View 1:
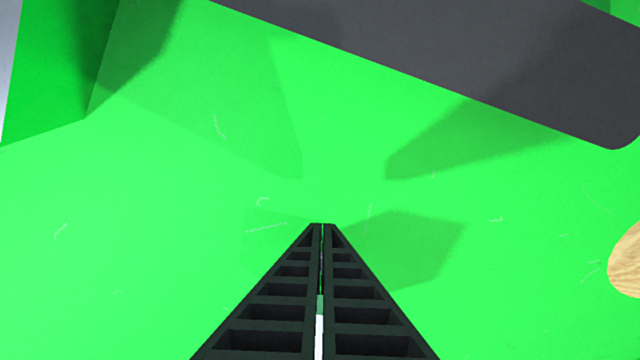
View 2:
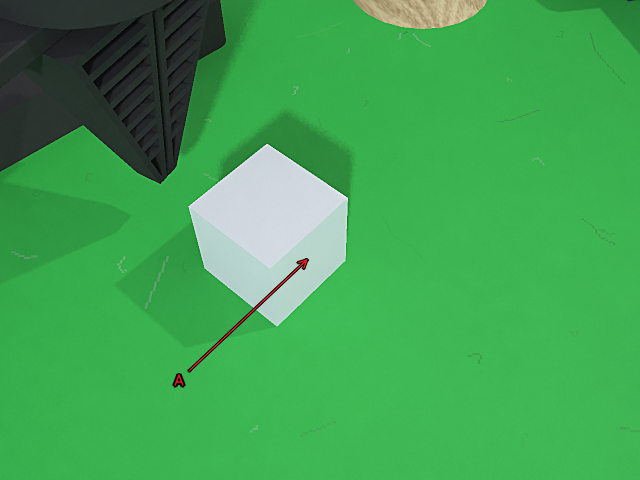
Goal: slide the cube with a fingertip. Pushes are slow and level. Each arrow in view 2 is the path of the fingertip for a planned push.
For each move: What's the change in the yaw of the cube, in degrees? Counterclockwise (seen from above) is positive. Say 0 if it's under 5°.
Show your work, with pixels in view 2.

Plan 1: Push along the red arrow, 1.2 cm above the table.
Center of mass: [272, 235]
Path: [189, 370] to [306, 260]
Looking along the push, its line passes 1.2 cm right of the center of mass.
Pushing on the right turns it counterclockwise.
Answer: 41
